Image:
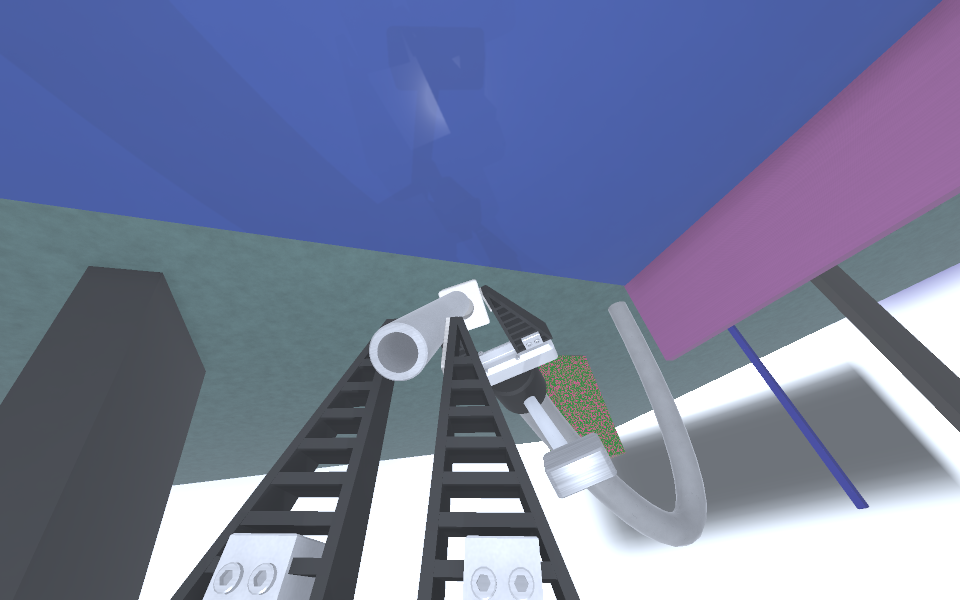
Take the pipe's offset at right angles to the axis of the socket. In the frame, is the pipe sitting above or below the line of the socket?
Above
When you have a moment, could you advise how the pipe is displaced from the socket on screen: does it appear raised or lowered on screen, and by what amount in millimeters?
Raised, 5.6 mm
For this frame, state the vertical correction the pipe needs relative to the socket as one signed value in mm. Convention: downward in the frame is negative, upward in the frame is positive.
-5.6 mm
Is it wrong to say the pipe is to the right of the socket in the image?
Yes
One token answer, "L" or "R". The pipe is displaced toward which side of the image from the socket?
L
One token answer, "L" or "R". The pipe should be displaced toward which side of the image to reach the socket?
R
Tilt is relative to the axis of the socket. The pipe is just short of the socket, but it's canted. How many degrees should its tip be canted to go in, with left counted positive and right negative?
+4.9°
